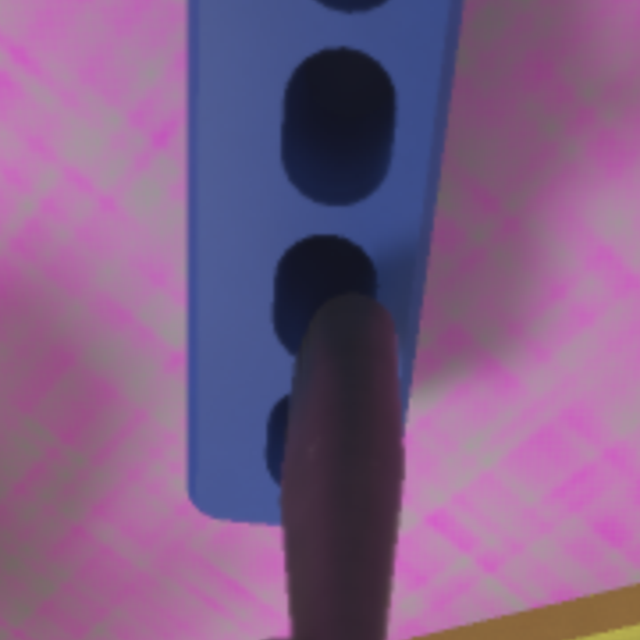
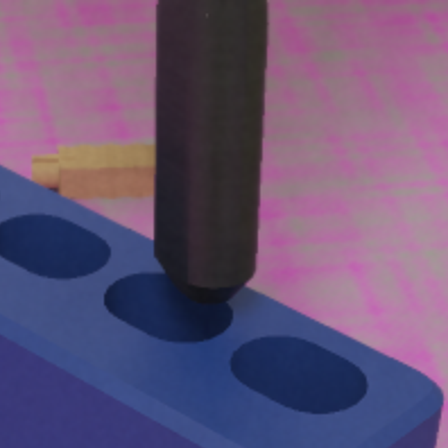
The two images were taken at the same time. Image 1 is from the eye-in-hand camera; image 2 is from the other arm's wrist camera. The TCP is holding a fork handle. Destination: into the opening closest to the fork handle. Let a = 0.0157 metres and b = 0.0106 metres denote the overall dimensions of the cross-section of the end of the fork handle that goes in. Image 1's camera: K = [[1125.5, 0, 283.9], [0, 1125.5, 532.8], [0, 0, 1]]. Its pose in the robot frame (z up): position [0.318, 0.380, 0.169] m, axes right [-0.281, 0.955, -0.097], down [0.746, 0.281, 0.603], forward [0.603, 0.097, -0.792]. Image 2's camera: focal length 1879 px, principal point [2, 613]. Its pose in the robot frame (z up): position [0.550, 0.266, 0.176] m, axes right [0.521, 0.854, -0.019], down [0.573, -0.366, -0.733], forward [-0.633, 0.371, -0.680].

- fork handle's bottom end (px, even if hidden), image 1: [344, 339]
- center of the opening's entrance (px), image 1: [324, 302]
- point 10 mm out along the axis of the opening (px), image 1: [318, 338]
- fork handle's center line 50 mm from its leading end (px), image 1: [340, 563]
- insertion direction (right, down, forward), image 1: [0.10, -0.60, 0.79]
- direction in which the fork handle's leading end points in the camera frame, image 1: [0.05, -0.55, 0.83]
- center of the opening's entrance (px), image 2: [168, 306]
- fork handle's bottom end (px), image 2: [203, 287]
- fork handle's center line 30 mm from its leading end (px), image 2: [210, 65]
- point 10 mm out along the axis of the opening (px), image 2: [171, 240]
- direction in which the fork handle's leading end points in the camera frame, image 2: [0.04, 0.79, 0.62]
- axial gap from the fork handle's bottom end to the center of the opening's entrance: 3.1 mm
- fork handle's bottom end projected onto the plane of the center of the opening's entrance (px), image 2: [202, 307]
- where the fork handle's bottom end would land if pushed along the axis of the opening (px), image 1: [345, 328]
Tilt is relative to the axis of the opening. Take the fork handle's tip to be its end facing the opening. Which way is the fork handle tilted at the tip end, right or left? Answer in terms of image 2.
Right
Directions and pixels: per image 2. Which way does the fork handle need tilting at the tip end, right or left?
Left
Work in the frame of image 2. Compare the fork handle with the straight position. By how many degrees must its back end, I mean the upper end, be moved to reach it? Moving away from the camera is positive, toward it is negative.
-5°
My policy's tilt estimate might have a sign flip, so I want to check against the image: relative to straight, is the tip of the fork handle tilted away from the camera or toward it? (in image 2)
The tip is tilted toward the camera.
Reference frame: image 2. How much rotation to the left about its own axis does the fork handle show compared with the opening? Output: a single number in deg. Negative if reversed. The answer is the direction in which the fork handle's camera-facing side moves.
19
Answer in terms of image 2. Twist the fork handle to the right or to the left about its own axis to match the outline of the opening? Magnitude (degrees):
right, 19°
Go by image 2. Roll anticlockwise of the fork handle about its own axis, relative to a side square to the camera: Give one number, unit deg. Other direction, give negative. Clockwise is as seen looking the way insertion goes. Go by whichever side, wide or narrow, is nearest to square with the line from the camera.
32
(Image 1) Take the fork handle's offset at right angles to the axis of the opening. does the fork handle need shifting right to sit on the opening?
no
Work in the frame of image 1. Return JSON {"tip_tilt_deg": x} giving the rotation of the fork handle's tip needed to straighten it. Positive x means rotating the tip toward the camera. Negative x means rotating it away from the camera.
{"tip_tilt_deg": 4}
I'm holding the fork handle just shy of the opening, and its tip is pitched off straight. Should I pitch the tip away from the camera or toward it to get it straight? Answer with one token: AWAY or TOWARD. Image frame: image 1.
TOWARD
